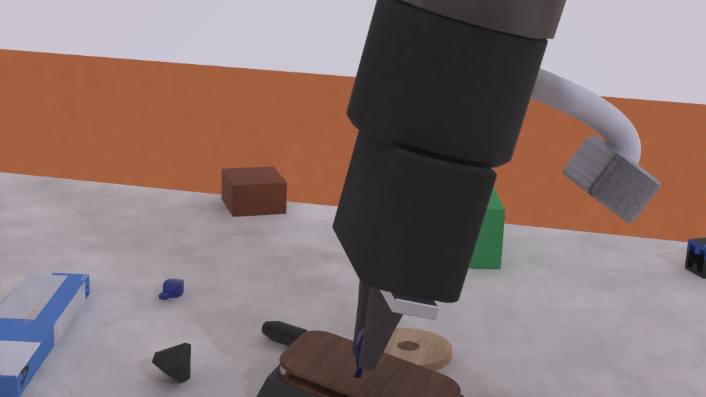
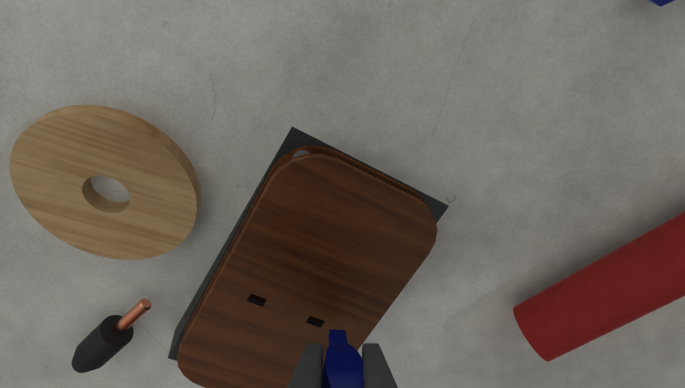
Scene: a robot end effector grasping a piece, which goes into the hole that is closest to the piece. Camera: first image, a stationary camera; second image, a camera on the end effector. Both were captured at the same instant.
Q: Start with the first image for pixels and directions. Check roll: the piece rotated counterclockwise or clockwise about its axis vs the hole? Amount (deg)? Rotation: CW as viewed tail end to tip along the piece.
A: 20 deg counterclockwise
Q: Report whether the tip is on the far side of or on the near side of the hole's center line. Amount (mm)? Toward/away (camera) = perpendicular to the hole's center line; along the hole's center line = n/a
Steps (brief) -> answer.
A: The first image: tip at [358, 375], hole at [357, 375]
The second image: tip at [336, 332], hole at [315, 321]
Let g be the gap along the axis, d the offset away from the first image's camera, and s the offset to the right in the first image
s ≈ 0.3 mm
In the first image it looks 0.3 mm out along the axis: 0.87 g + 0.48 d = 0.3
In the second image it looks 5.7 mm across the axis (right is positive): -0.95 d + 0.31 s = 5.7
Solving: g = 3.6 mm, d = -5.9 mm
=> 5.9 mm to the near side
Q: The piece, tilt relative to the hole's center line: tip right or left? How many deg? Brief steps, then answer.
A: Tip at [358, 375]
10 mm back along its center line: [362, 356]
If it were straight, that would be at [362, 356]
The difference has a component of 0.0 px right
At about 2.19 px/mm, that's 0.0 / 2.19 = 0.0 mm
Its tail end leans asin(0.0 / 10) = 0° that way
=> 0 deg
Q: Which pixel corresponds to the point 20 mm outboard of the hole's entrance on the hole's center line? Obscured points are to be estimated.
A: [366, 337]
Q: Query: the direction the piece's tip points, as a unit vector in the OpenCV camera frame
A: [-0.21, 0.91, 0.35]
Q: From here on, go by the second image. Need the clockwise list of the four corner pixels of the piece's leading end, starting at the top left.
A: [329, 329], [345, 329], [343, 336], [328, 335]
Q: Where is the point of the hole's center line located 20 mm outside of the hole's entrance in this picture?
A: [319, 378]
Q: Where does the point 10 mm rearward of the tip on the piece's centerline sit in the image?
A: [340, 360]
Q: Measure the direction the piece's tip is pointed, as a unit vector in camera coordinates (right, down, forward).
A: [-0.10, -0.44, 0.89]
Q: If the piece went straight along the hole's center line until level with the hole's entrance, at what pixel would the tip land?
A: [335, 324]
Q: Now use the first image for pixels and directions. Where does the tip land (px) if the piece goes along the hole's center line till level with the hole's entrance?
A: [356, 381]
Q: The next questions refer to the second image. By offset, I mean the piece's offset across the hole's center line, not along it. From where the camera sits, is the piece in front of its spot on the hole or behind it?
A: behind
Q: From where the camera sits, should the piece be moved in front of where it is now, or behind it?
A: in front
